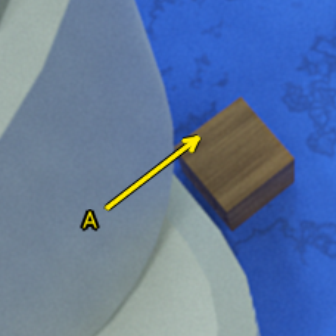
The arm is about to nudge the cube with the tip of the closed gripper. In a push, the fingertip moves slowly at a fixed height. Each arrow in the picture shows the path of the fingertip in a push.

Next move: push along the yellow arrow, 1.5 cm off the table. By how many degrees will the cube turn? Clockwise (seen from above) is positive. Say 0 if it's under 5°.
30

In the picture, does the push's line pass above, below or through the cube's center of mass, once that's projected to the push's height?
Above it

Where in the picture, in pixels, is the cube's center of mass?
[236, 165]
